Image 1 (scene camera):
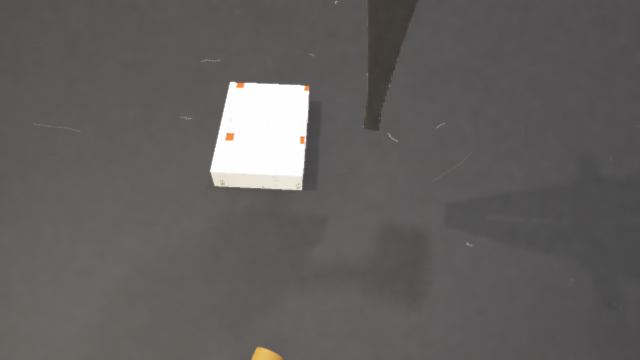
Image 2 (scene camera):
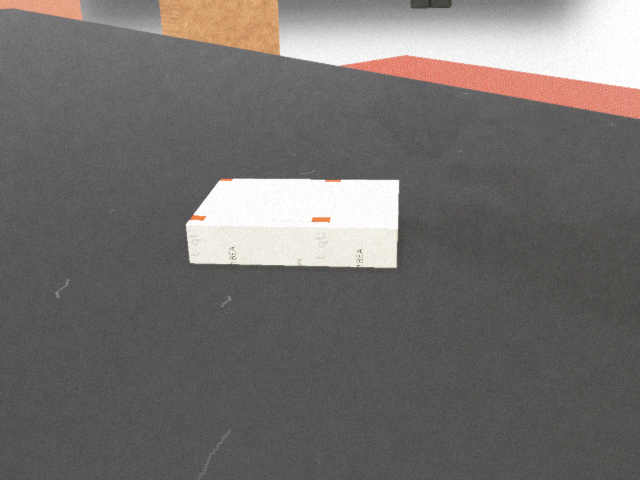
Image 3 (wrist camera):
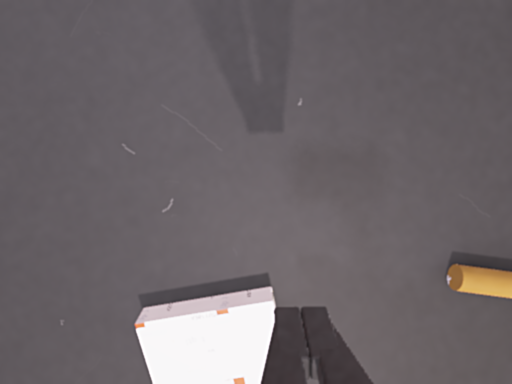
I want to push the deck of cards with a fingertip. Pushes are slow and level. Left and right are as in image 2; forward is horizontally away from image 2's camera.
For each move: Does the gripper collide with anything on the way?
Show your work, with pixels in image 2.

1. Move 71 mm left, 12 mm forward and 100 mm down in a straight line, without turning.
Path of the gripper's tip: (431, 7) to (293, 197)
Height above the table: 93 mm to -7 mm
After 116 mm, a finger hits the table at (313, 189).
Answer: Yes
